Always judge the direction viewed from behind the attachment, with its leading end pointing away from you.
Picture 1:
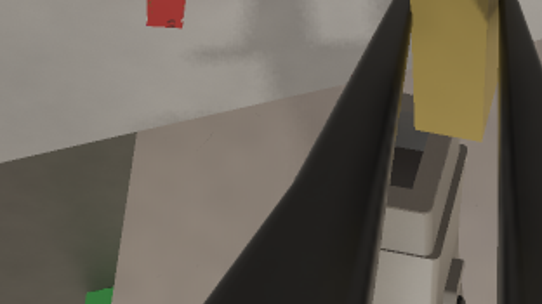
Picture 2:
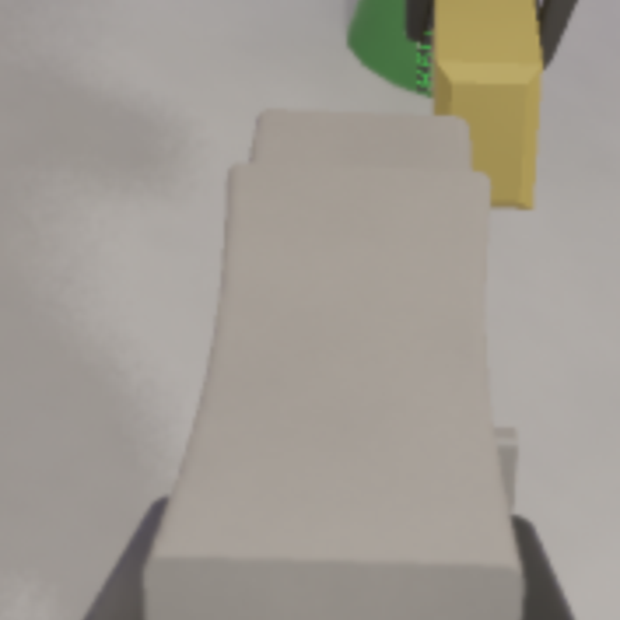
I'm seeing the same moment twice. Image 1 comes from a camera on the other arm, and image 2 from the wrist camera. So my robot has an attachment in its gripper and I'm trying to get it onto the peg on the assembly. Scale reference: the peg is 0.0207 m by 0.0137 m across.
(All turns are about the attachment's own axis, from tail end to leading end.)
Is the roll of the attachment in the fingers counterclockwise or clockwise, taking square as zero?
counterclockwise
